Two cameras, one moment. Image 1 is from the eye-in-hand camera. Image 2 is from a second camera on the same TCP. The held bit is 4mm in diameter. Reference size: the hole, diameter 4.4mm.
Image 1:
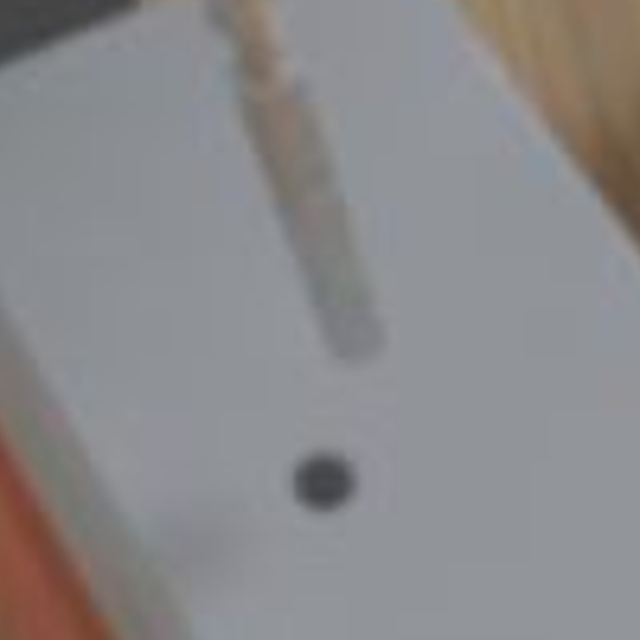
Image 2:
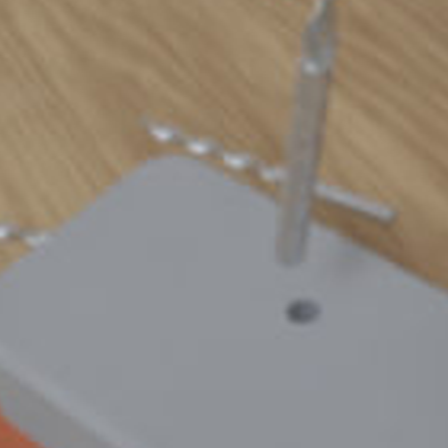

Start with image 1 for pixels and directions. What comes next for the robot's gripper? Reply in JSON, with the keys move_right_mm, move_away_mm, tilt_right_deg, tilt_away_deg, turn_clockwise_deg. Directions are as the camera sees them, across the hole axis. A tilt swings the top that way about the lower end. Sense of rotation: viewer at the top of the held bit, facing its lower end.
{"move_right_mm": -2.0, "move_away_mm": -2.8, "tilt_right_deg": 12, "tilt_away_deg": 1, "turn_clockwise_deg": 0}
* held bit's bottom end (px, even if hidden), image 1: [357, 341]
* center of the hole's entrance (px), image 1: [322, 479]
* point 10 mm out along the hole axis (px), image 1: [324, 406]
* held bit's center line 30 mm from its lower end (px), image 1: [259, 59]
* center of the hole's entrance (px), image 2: [304, 308]
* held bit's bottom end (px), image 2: [288, 258]
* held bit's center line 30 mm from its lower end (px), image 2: [317, 56]
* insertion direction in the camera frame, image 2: [0.04, 0.70, 0.71]
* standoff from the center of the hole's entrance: 13.7 mm
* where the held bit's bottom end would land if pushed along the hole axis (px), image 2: [296, 327]
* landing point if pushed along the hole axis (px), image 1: [352, 446]
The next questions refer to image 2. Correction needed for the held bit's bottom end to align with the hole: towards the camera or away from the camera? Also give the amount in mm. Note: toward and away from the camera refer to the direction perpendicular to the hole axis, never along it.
away, 3.2 mm
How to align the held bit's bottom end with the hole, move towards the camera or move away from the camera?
away
